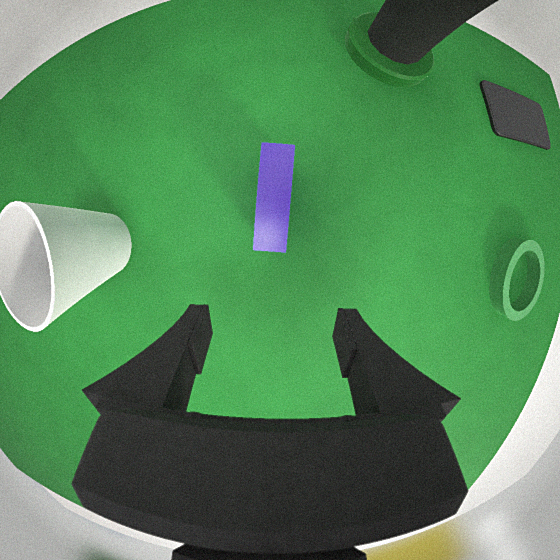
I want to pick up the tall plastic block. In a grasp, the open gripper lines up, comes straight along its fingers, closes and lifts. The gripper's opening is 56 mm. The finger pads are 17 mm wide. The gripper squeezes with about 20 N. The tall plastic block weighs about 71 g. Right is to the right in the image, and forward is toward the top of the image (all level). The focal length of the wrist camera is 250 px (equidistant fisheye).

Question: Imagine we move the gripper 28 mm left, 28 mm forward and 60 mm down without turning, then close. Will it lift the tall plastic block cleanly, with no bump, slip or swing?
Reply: No
